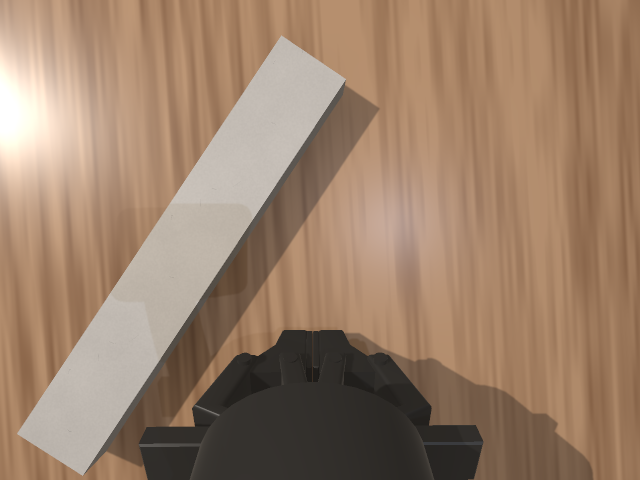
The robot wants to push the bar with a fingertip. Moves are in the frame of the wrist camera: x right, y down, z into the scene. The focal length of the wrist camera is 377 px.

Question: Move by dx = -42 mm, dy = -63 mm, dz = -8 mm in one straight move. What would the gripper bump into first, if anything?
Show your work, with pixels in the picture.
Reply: Path of the gripper's tip: (312, 342) to (196, 174)
Height above the table: 6 mm to 12 mm
After 31 mm, a finger hits the bar at (219, 268).
Answer: The bar

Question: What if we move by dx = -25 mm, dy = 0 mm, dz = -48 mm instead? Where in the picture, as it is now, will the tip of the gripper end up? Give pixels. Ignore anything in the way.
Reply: (210, 393)

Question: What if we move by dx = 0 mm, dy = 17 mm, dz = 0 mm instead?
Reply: (312, 386)

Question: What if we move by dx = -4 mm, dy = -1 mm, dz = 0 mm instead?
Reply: (303, 339)
